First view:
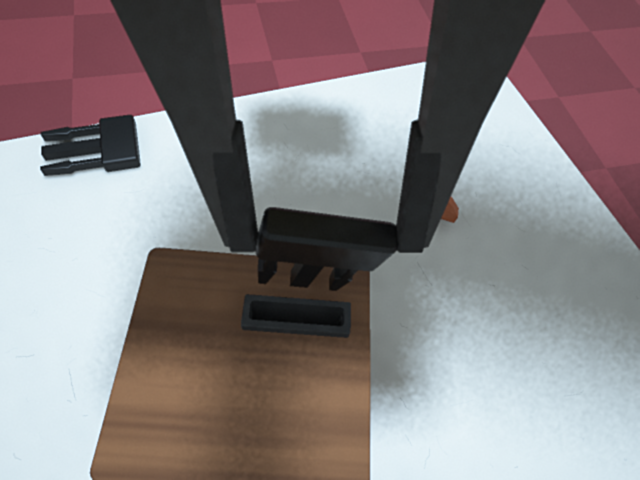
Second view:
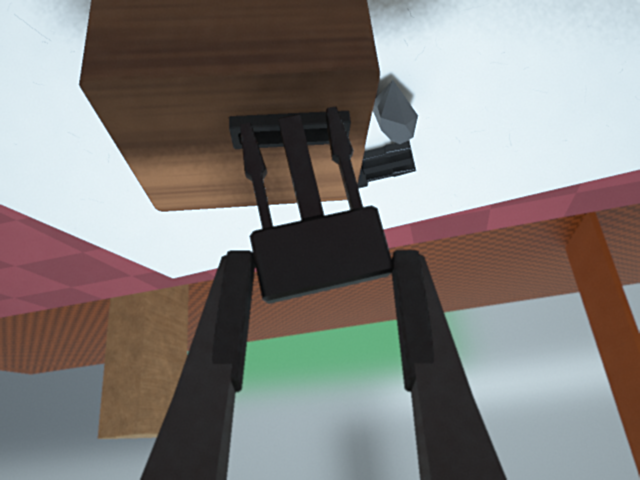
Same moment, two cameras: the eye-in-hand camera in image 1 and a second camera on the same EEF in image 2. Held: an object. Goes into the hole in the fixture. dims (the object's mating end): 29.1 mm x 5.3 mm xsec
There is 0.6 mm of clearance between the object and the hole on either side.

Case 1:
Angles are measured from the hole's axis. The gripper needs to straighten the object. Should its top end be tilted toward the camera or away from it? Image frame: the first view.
away
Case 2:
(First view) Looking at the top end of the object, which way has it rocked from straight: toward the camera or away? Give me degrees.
Toward the camera, 9°
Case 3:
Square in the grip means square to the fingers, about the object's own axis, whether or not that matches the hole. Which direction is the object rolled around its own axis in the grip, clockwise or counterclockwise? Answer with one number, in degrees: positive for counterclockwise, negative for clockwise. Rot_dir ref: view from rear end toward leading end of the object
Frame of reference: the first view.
-2
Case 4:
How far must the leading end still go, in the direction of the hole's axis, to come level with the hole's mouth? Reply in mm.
2.4 mm
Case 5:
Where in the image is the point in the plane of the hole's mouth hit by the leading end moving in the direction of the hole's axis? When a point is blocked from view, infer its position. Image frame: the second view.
(288, 112)
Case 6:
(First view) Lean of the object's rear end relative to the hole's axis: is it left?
No
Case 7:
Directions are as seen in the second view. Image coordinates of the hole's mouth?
(291, 136)
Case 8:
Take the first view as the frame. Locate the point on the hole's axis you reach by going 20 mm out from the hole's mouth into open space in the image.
(300, 287)
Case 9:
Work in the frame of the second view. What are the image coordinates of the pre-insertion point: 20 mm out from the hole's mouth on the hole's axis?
(295, 196)
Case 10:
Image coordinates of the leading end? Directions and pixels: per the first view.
(298, 279)
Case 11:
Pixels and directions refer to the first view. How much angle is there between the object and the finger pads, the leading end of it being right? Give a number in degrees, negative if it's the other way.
-13
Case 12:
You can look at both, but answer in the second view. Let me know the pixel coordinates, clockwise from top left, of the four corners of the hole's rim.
(237, 132), (343, 127), (341, 140), (240, 145)
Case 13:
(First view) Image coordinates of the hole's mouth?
(297, 313)
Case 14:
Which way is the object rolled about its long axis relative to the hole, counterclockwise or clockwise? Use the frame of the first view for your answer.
Counterclockwise
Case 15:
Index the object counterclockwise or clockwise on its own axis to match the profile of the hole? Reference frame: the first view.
Clockwise
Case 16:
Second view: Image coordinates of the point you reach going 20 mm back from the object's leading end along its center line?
(305, 188)
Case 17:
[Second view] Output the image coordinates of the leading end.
(289, 120)
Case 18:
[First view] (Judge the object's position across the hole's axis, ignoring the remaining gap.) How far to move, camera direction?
10.7 mm toward the camera.
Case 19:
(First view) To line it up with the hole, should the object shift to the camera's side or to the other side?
the camera's side
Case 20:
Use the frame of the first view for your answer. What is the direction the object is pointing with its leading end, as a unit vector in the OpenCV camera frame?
[-0.22, 0.34, 0.91]
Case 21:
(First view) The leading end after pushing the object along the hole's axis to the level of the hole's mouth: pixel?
(298, 282)
